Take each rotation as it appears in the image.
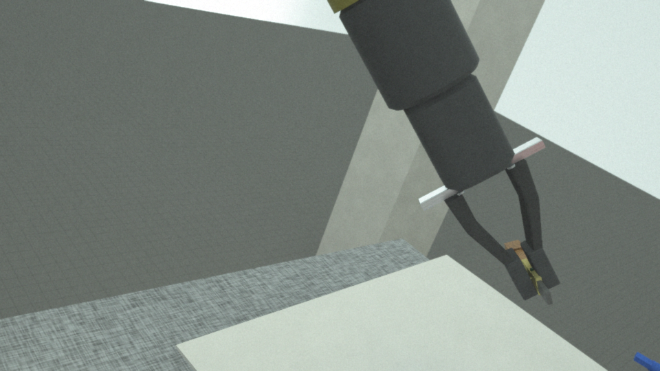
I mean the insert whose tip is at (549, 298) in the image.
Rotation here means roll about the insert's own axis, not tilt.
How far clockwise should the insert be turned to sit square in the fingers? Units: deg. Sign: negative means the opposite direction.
-14
